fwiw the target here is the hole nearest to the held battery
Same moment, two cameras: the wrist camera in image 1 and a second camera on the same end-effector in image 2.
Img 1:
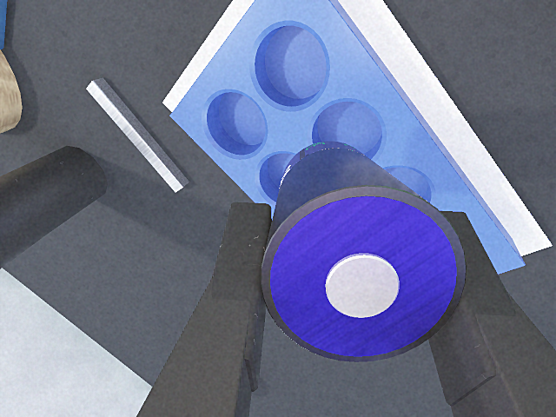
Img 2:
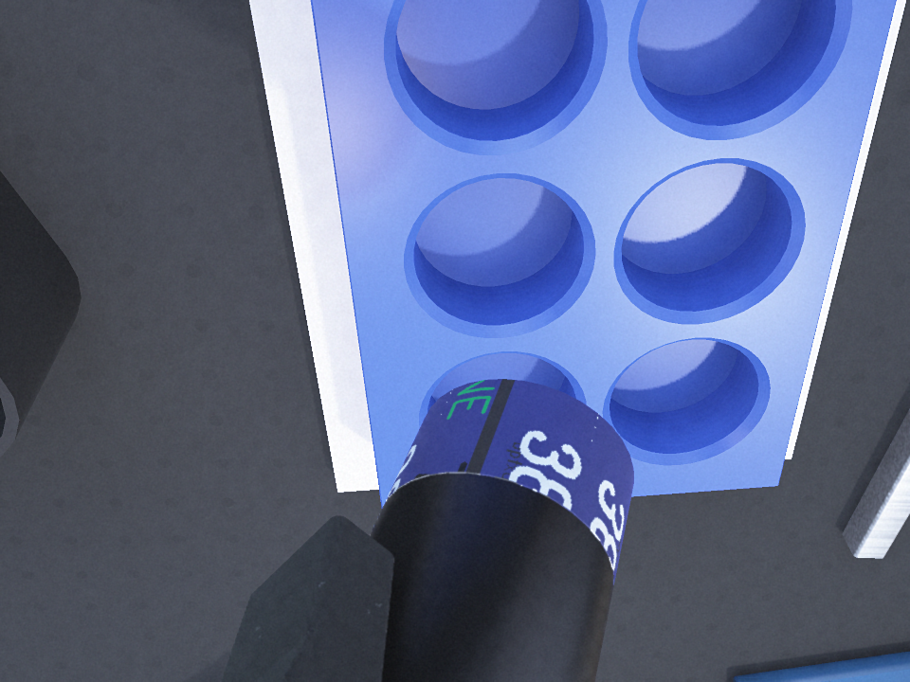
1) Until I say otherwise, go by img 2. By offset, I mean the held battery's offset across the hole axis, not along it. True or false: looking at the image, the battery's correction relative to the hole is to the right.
True
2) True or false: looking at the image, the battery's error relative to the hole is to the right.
False
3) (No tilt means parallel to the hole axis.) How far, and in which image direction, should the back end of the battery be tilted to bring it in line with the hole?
20° to the right
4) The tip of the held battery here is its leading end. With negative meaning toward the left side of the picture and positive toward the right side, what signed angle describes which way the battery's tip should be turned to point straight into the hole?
-20°
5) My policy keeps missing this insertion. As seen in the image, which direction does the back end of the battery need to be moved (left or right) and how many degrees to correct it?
Right, 20 degrees
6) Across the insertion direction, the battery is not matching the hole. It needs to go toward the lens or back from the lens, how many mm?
Toward the lens, 1.2 mm.
